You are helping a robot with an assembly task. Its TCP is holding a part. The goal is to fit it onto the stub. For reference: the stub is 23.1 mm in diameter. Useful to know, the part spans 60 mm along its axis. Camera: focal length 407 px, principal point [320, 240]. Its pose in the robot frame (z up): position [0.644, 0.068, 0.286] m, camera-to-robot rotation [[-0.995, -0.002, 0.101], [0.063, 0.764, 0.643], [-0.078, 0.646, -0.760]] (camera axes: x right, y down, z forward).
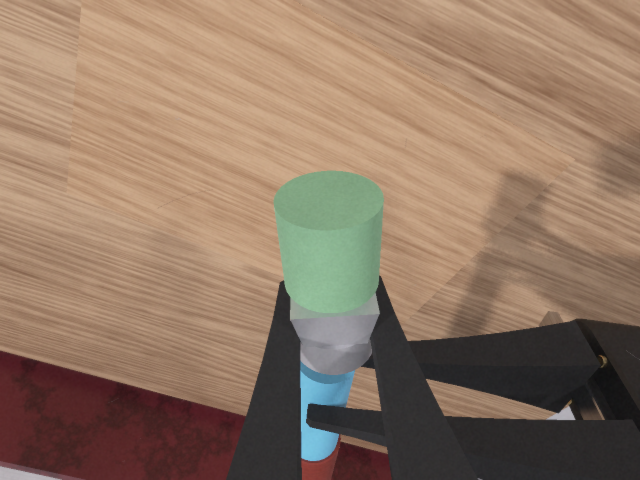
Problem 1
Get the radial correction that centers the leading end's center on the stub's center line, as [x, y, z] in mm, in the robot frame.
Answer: [1.5, -0.1, -1.4]
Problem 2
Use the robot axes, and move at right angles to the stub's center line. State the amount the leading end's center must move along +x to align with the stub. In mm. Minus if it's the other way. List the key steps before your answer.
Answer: Move right ≈ -1.6 mm, along [-0.98, 0.15, 0.09]
Move farther from the camera ≈ 1.3 mm, along [-0.08, 0.08, -0.99]
x: -1.6 × -0.98 + 1.3 × -0.08 = 1.5 mm
So: 1.5
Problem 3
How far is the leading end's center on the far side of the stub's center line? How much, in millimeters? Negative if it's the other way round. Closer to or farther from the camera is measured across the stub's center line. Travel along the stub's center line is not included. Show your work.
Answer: Leading end at [333, 340], stub at [326, 356]
Gap along the axis ≈ 11.6 mm
Pushed straight on, it lands at [330, 360]
Its miss has a component of 2.8 px closer to the camera
Scale that way ≈ 2.22 px/mm
Offset = 2.8 / 2.22 = 1.3 mm
So: -1.3
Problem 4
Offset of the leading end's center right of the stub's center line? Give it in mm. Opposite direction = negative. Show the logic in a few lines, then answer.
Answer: Leading end at [333, 340], stub at [326, 356]
Gap along the axis ≈ 11.6 mm
Pushed straight on, it lands at [330, 360]
Its miss has a component of 4.4 px right
Scale that way ≈ 2.69 px/mm
Offset = 4.4 / 2.69 = 1.6 mm
So: 1.6
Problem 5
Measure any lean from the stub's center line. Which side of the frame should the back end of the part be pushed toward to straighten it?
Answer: Right
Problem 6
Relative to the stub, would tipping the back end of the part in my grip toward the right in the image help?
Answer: Yes
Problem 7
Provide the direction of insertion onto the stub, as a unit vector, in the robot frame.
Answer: [0.16, 0.99, 0.06]
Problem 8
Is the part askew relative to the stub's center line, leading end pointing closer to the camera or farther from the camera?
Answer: Farther
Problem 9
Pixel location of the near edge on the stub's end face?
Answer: [321, 383]
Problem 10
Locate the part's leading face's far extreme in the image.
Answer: [338, 310]
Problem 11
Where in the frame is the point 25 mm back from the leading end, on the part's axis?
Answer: [331, 290]
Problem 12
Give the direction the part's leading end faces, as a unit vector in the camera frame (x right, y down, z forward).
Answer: [0.05, 0.78, 0.62]
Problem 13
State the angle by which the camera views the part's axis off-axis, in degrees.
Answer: 38
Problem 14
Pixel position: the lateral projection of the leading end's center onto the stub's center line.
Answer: [329, 336]
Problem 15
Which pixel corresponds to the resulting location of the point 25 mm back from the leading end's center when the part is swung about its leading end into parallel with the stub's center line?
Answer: [343, 289]
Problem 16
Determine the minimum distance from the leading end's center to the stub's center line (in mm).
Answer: 2.1
